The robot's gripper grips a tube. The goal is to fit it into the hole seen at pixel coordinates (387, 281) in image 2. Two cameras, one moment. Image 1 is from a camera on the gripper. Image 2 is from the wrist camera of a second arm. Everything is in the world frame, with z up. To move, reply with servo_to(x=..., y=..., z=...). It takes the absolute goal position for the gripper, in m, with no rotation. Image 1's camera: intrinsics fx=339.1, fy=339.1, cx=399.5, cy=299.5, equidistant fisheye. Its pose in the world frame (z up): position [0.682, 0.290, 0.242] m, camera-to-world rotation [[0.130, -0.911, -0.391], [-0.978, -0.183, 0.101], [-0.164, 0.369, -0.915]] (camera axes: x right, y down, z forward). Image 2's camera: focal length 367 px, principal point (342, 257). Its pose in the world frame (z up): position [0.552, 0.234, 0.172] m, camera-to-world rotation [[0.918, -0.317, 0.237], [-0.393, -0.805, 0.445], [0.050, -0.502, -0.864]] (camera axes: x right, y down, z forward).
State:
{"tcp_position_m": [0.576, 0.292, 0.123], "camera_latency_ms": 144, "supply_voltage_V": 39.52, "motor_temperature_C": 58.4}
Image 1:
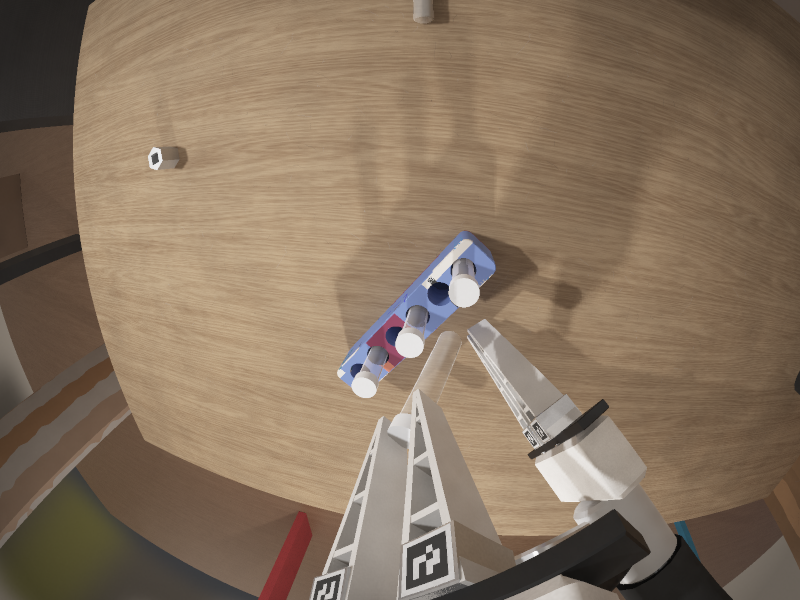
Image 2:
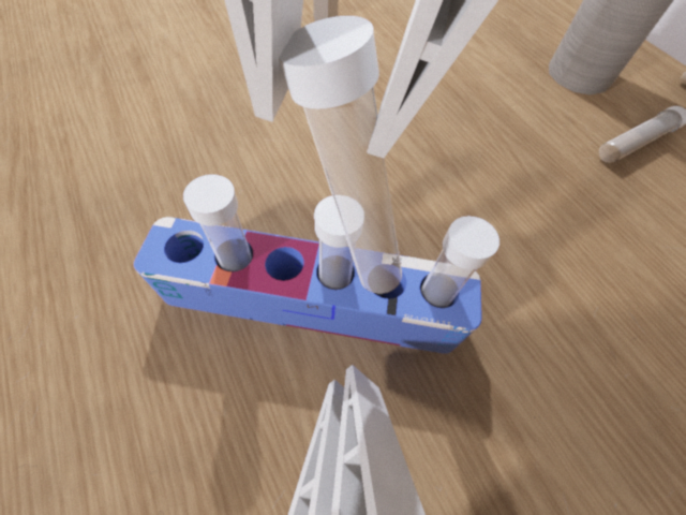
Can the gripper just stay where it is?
servo_to(x=0.576, y=0.292, z=0.123)
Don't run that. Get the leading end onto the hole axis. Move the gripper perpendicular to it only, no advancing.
servo_to(x=0.589, y=0.303, z=0.123)
